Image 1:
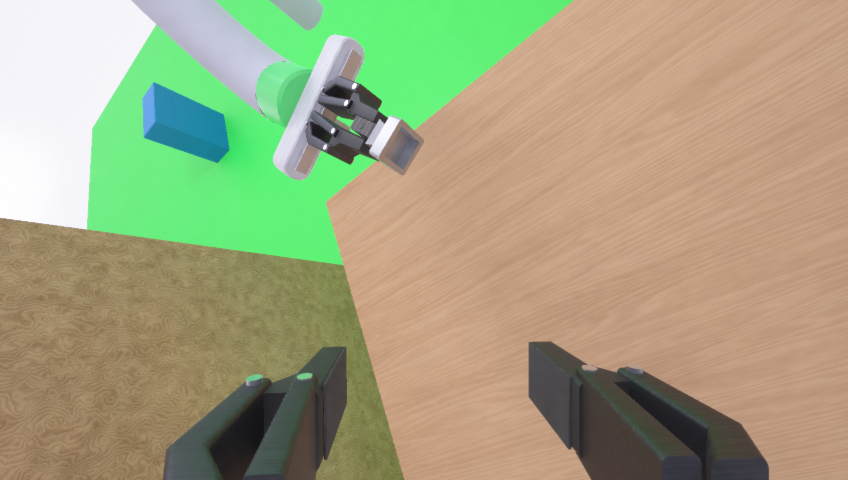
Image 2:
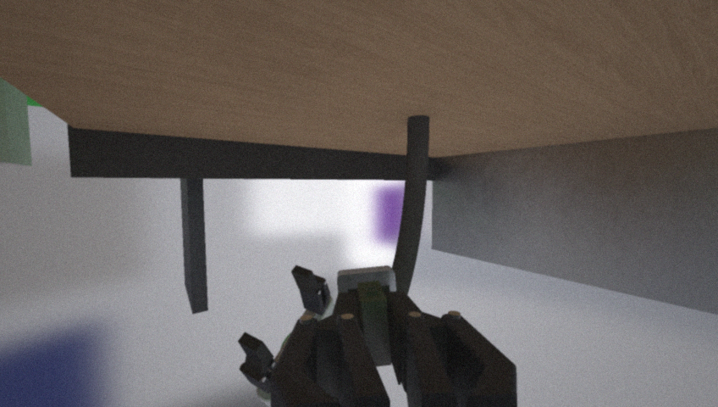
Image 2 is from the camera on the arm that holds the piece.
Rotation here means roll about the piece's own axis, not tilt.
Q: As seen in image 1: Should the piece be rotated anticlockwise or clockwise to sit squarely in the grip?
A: Anticlockwise
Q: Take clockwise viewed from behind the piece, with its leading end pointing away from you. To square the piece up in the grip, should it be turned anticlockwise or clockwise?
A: Clockwise
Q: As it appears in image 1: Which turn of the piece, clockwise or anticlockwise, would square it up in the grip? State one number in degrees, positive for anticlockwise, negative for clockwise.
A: 4
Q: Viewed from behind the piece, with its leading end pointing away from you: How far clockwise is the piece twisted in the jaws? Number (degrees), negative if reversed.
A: -4
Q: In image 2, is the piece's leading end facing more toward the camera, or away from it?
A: Away
